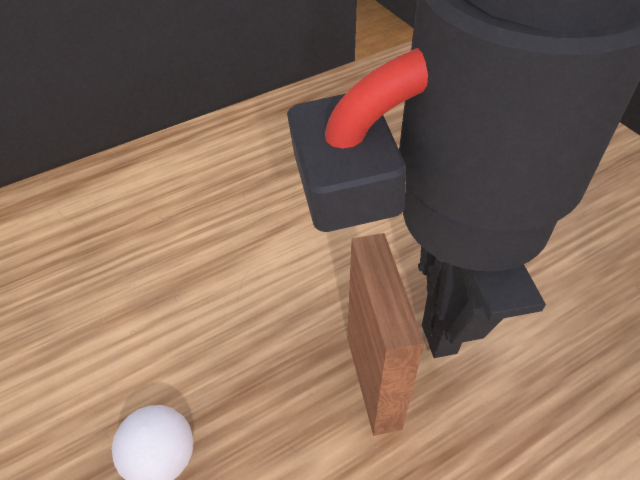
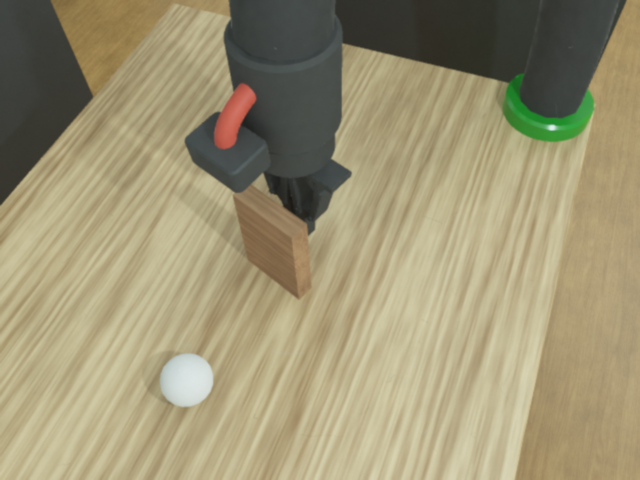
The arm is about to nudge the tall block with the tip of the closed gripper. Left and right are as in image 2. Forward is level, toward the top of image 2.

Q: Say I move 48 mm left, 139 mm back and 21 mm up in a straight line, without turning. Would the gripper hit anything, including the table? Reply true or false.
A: true
